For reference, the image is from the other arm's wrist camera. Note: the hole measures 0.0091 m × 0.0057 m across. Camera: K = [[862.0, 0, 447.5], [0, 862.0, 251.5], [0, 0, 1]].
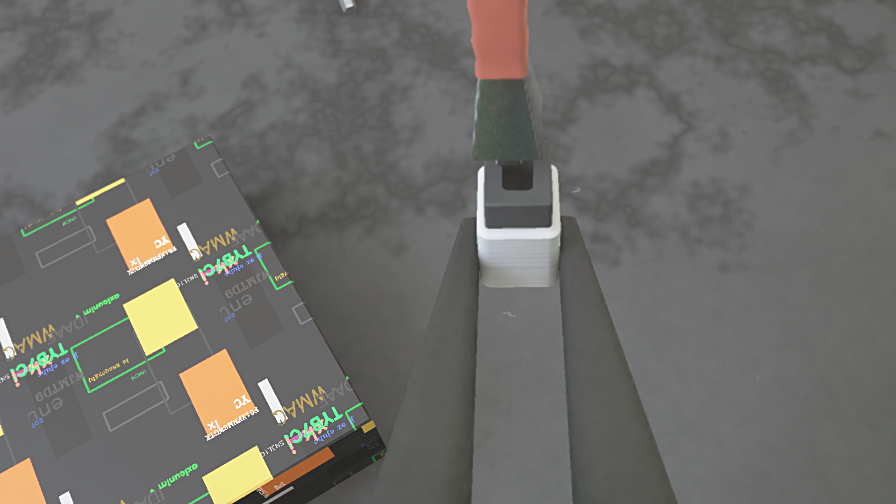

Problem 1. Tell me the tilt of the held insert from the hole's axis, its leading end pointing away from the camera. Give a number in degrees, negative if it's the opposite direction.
9.8

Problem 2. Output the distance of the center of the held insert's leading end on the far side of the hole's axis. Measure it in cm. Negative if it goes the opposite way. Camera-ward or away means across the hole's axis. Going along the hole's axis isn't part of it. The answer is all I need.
0.3

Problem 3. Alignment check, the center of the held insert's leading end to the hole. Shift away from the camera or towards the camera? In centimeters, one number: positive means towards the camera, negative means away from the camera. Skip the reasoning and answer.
0.3

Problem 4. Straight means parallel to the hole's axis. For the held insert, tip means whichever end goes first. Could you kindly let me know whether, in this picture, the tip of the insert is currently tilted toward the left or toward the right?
The tip is tilted toward the right.

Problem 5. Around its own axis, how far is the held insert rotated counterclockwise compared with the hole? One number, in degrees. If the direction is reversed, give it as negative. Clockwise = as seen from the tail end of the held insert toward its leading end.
-2.0

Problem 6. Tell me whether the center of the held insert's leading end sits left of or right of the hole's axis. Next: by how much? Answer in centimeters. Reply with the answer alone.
Left, 0.1 cm

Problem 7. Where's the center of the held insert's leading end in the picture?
(509, 148)

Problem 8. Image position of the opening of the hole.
(517, 171)

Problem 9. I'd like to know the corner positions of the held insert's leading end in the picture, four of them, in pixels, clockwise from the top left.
(497, 130), (522, 129), (521, 166), (495, 166)

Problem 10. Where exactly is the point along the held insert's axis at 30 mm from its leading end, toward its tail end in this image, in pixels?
(500, 32)

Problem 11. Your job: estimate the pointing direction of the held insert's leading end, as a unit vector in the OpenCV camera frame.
[0.10, 0.47, 0.88]

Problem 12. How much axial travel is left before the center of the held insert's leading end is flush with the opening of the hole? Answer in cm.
0.3 cm

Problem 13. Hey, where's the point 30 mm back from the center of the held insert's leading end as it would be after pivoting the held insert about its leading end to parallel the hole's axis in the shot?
(506, 9)

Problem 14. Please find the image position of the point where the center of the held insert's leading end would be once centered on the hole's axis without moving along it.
(517, 160)

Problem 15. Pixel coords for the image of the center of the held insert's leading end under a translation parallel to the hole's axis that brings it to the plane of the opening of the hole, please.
(509, 159)

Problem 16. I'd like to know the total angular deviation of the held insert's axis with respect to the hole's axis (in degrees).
9.9 degrees
